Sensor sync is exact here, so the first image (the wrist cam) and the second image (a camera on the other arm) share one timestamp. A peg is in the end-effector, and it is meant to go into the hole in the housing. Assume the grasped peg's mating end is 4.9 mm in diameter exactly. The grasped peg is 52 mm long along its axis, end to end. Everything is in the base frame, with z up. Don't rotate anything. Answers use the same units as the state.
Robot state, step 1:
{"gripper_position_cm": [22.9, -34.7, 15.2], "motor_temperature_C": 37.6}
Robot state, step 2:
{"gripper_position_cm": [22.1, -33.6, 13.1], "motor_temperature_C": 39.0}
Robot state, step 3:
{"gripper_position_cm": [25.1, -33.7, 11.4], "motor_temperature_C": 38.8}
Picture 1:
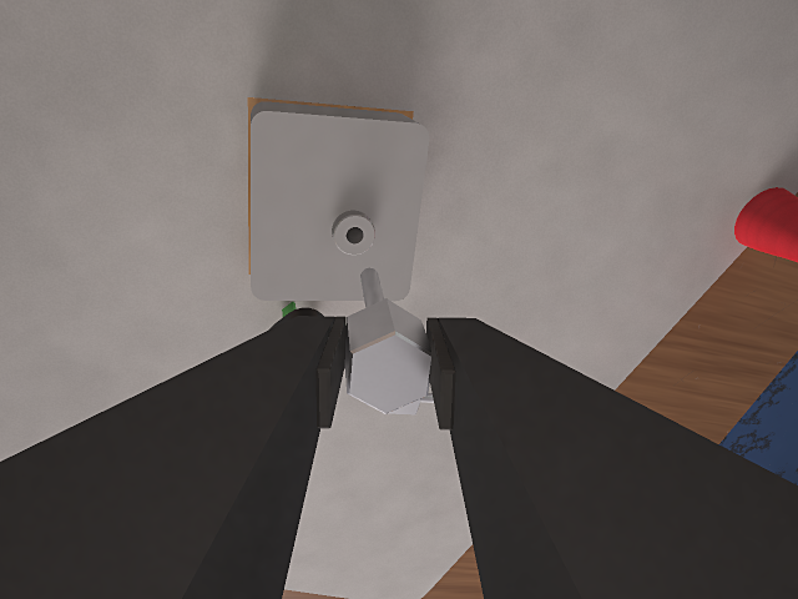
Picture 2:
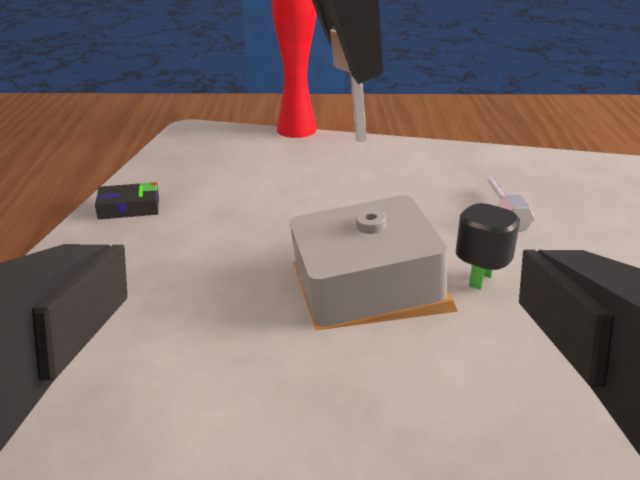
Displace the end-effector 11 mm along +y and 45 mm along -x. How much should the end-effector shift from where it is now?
[-4.5, 1.1, 0.0]
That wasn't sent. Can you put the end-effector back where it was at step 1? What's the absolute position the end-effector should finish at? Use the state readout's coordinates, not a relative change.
[22.9, -34.7, 15.2]
